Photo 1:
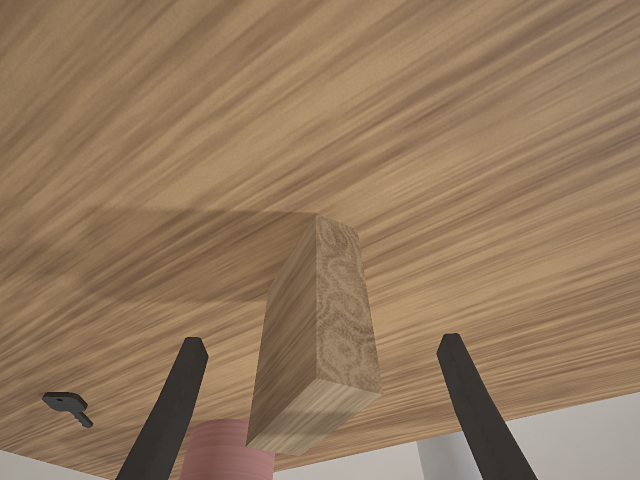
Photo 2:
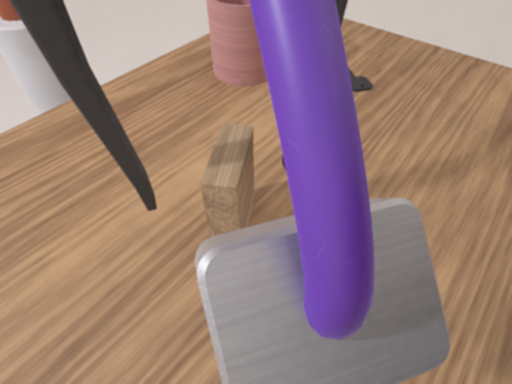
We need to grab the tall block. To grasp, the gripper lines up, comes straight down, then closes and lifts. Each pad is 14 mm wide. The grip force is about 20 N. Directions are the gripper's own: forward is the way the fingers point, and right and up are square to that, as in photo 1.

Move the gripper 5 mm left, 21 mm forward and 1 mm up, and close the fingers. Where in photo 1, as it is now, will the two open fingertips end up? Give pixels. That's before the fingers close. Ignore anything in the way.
(206, 302) and (413, 299)

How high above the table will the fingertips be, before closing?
23 mm

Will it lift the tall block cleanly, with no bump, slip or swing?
Yes
